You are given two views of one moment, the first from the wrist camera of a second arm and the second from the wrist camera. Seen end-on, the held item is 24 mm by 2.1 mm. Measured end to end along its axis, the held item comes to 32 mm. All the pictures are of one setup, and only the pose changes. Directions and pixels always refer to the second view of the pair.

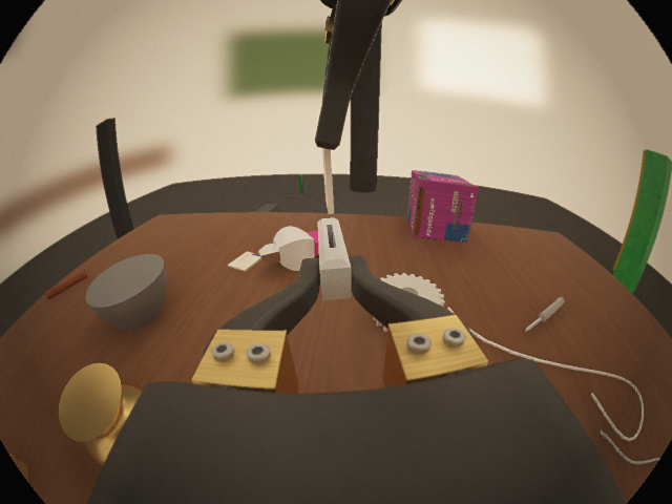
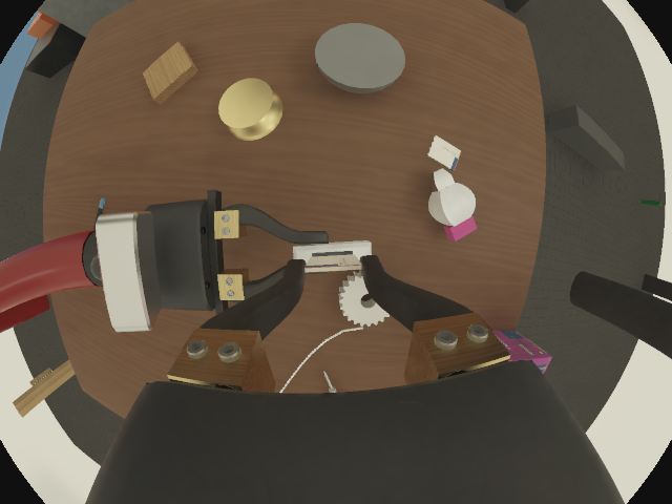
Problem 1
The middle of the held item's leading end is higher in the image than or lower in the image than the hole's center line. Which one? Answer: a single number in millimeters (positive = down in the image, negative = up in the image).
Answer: 0
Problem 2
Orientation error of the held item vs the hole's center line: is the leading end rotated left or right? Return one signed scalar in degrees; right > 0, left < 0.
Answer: 0
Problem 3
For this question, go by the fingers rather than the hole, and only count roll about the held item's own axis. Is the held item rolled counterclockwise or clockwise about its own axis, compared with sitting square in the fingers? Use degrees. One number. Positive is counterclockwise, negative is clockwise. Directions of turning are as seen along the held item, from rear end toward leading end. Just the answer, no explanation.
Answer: 0
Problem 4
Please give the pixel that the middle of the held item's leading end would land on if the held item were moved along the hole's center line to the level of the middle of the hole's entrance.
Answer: x=332, y=254

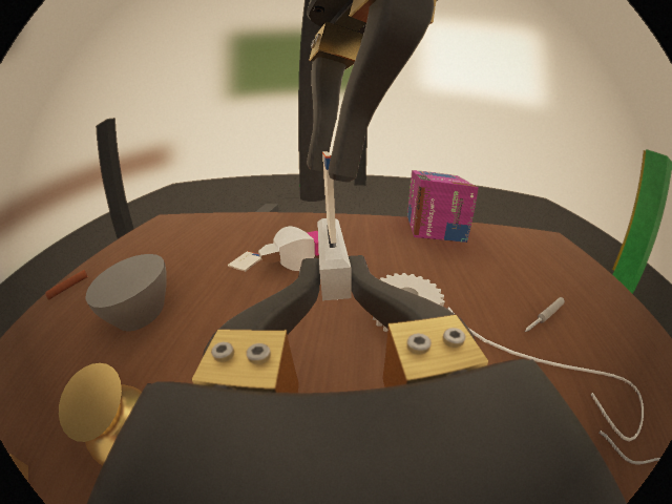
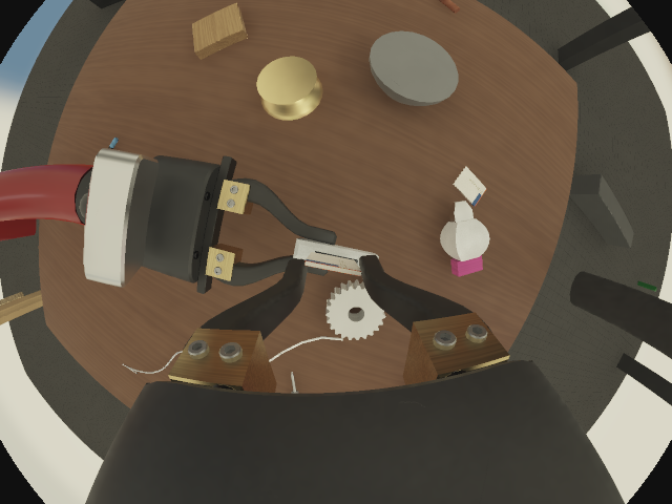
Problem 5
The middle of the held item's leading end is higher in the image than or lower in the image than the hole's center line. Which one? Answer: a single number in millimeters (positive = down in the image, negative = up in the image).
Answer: 0
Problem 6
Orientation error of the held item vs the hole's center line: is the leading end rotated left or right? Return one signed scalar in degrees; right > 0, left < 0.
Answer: 0
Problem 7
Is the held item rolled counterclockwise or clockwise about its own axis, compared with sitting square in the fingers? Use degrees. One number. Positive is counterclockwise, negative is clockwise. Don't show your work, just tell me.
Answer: -14
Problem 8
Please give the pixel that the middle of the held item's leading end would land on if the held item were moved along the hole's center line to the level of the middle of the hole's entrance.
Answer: x=332, y=257

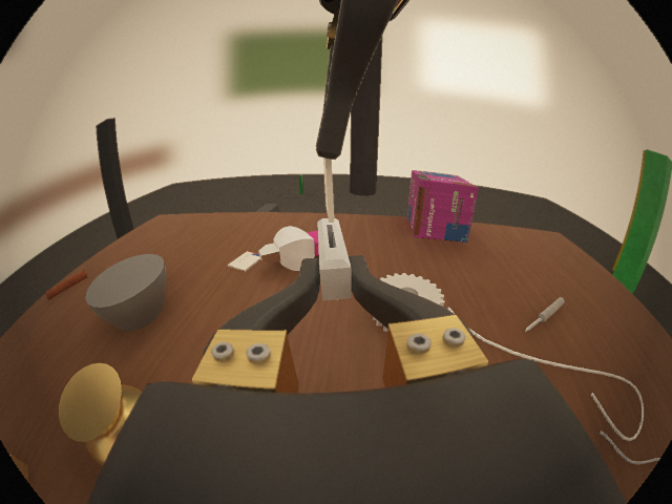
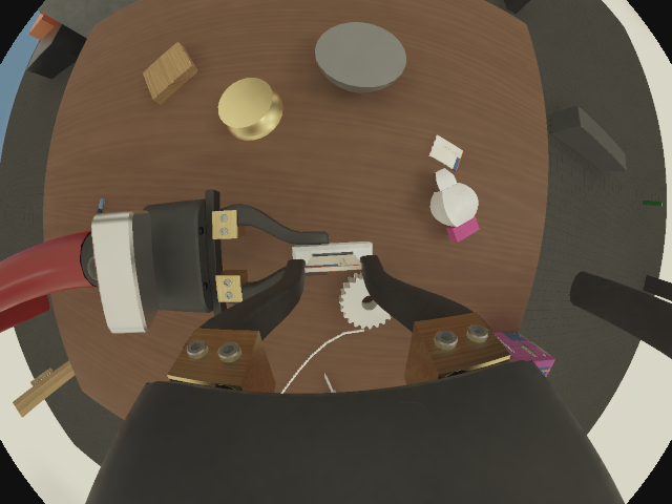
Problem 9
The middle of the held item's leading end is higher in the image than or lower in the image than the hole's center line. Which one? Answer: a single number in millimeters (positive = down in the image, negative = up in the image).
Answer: 0
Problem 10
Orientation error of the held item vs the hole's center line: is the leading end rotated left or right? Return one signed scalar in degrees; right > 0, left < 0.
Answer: 0
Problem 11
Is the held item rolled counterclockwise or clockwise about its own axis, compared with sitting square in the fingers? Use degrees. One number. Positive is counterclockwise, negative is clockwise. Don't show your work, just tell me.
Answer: 0
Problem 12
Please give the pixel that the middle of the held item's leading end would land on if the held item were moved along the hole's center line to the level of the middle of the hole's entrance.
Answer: x=332, y=255

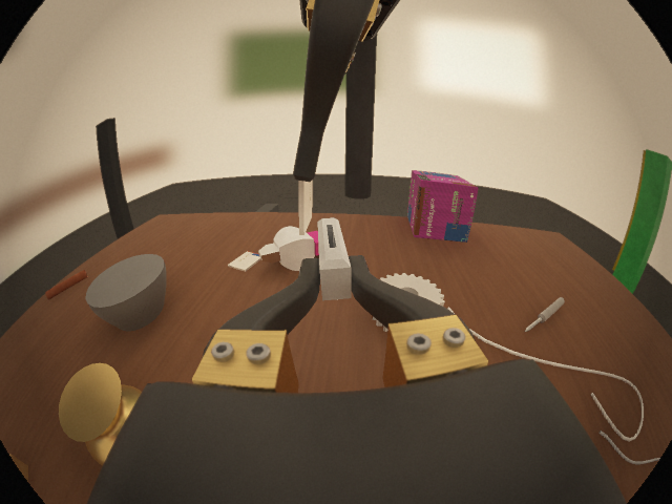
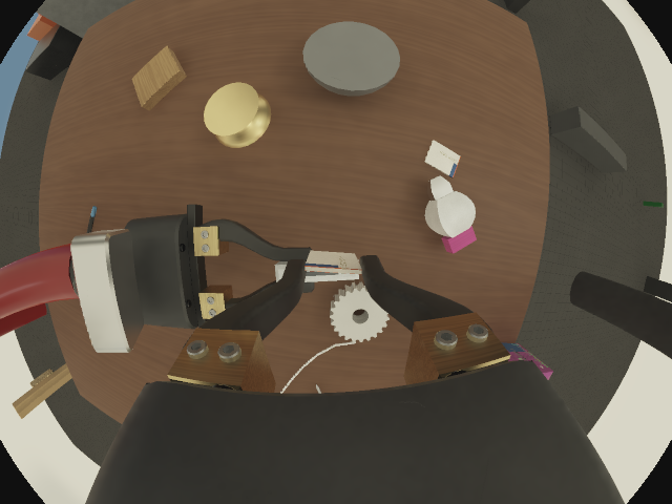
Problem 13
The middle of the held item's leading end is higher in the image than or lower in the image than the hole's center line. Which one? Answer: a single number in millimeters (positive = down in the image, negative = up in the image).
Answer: -11
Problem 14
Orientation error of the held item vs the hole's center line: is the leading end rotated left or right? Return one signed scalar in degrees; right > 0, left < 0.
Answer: 0
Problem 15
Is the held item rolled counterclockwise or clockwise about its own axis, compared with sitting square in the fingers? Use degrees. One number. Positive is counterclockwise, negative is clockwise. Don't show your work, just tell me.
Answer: -7
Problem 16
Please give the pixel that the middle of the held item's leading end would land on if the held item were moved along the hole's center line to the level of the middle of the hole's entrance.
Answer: x=332, y=253
